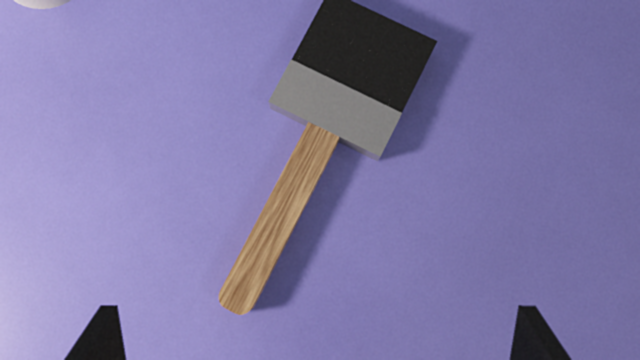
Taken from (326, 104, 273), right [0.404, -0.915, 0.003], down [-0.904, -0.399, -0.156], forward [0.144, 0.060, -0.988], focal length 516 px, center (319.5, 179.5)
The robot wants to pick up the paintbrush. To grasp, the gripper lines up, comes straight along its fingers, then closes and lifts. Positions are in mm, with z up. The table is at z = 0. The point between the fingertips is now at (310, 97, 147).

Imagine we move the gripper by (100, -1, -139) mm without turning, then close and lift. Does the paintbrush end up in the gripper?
No

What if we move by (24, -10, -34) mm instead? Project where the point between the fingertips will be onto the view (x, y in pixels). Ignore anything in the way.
(379, 258)

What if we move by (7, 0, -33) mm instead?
(327, 298)

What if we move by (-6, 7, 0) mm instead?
(281, 346)

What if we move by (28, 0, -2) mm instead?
(364, 226)

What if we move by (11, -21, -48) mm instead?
(389, 309)
